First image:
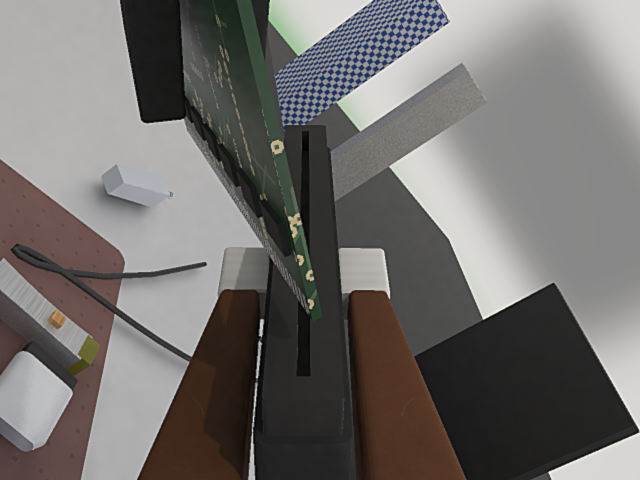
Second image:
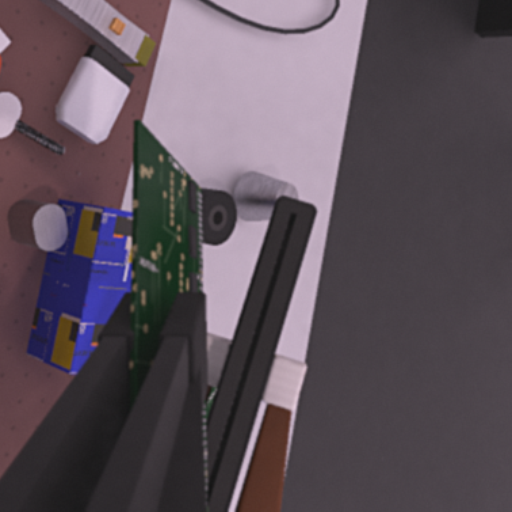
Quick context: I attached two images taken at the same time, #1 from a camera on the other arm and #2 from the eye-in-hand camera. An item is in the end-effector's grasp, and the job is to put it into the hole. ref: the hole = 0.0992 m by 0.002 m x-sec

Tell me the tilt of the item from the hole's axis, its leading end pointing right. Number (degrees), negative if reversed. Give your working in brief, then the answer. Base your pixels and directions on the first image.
Leading end at (234, 196)
30 mm back along its center line: (195, 55)
If it were straight, that would be at (227, 52)
The difference has a component of 32.2 px left
At about 5.4 px/mm, that's 32.2 / 5.4 = 6.0 mm
Its tail end leans asin(6.0 / 30) = 12° that way, so its leading end points right
So: 12
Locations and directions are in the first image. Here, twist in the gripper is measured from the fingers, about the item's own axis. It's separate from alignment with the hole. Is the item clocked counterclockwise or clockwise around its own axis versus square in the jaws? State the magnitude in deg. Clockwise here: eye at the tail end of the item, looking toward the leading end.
counterclockwise, 3°
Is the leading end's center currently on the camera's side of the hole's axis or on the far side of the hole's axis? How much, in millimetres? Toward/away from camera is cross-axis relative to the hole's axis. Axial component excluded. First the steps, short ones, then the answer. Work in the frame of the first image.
Leading end at (234, 196), hole at (304, 214)
Gap along the axis ≈ 3.2 mm
Pushed straight in, it lands at (235, 210)
Its miss has a component of 6.1 px away from the camera
Scale that way ≈ 2.2 px/mm
Offset = 6.1 / 2.2 = 2.8 mm
So: far side, 2.8 mm
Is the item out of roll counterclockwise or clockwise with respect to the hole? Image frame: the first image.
counterclockwise
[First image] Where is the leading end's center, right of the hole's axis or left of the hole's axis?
left
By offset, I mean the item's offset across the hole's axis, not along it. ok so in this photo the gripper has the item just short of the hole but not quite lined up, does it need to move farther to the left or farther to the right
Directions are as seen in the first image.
farther to the right
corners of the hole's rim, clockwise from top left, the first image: (301, 133), (309, 133), (310, 366), (296, 366)
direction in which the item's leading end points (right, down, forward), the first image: [0.18, 0.84, 0.51]
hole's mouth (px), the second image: (247, 365)
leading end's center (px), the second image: (202, 344)
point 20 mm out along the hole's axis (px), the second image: (246, 365)
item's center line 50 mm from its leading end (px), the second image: (143, 326)
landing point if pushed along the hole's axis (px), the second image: (202, 345)
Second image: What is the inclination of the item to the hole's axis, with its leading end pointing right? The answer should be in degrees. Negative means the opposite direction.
11
